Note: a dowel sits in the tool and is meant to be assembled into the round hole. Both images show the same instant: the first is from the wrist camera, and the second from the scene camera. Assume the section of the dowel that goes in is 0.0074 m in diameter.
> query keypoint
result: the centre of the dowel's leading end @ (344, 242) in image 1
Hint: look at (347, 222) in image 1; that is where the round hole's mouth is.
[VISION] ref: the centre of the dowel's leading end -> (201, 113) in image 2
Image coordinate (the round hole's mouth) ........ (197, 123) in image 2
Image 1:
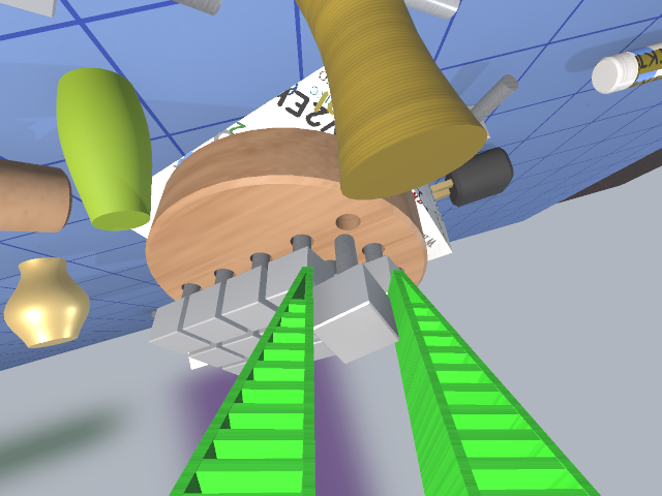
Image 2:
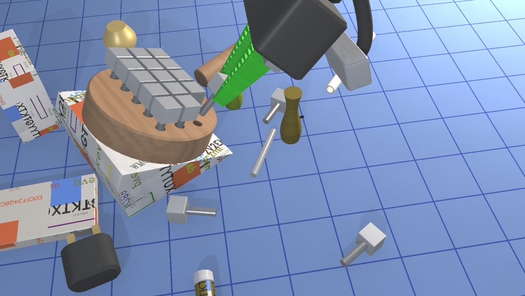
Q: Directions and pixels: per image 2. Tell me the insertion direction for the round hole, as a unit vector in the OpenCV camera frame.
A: [-0.37, 0.79, 0.50]
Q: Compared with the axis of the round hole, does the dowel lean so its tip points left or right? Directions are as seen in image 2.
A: Left
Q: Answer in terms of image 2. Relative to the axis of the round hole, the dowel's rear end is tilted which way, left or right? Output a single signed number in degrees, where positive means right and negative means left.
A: 17
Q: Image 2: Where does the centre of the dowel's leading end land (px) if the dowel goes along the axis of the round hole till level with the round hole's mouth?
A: (198, 122)
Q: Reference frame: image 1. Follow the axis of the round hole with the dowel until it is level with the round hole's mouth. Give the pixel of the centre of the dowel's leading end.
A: (343, 221)
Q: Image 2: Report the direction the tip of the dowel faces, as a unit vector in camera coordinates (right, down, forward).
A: [-0.62, 0.68, 0.38]
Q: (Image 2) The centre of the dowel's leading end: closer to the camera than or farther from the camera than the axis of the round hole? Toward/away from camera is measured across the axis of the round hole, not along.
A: Farther
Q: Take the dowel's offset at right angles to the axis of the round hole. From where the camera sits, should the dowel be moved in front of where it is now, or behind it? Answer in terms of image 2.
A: in front
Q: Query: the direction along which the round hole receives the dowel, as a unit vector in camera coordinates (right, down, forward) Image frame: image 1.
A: [-0.03, -0.80, 0.60]
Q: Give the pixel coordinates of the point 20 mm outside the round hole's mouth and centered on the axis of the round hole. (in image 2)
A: (203, 106)
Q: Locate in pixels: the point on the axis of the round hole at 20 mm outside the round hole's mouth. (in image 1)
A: (351, 265)
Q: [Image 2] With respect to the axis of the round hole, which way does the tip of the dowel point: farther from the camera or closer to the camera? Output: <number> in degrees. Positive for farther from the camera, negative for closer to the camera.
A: -4
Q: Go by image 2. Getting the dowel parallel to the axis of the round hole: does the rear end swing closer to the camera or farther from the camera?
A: Closer
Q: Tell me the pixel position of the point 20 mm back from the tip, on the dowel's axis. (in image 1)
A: (348, 278)
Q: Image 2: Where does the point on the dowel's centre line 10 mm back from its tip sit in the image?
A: (207, 106)
